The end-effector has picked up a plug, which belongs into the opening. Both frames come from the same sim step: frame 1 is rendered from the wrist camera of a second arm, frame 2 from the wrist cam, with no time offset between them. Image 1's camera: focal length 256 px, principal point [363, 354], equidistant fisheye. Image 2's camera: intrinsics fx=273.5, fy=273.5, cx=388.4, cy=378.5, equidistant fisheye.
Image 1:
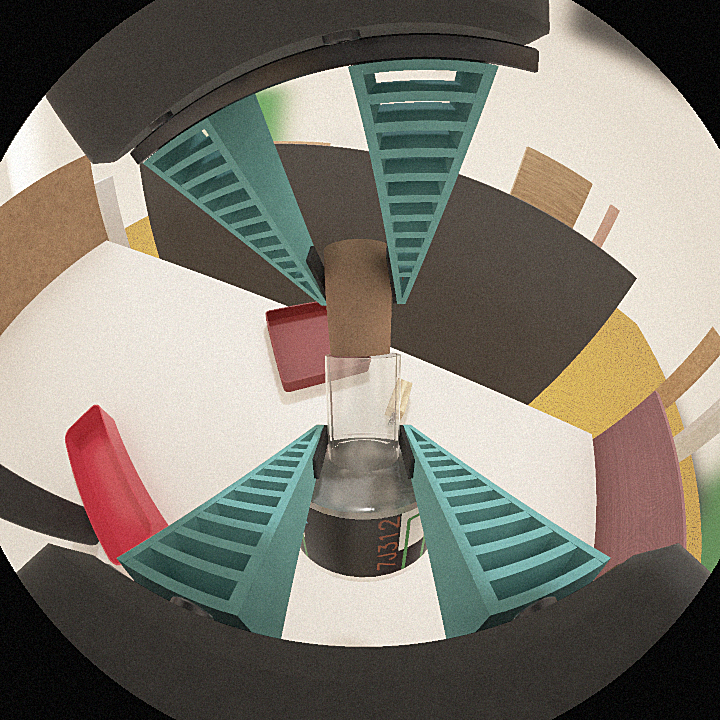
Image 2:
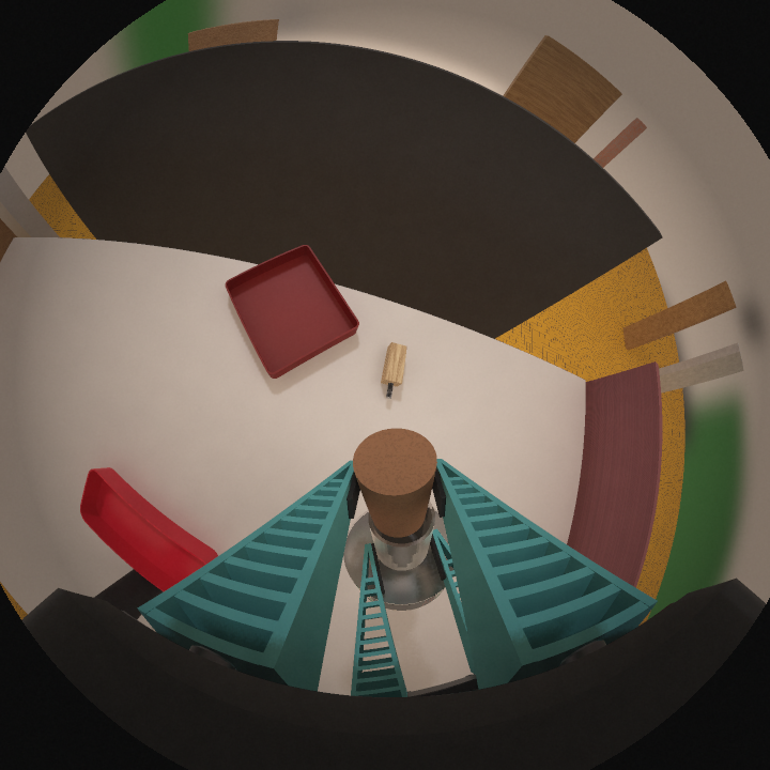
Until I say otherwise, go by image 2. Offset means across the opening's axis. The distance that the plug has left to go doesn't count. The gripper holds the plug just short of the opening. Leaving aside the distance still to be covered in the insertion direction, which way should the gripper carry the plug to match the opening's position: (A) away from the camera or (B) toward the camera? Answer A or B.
B

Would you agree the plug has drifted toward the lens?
No

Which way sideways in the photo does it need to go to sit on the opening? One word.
right
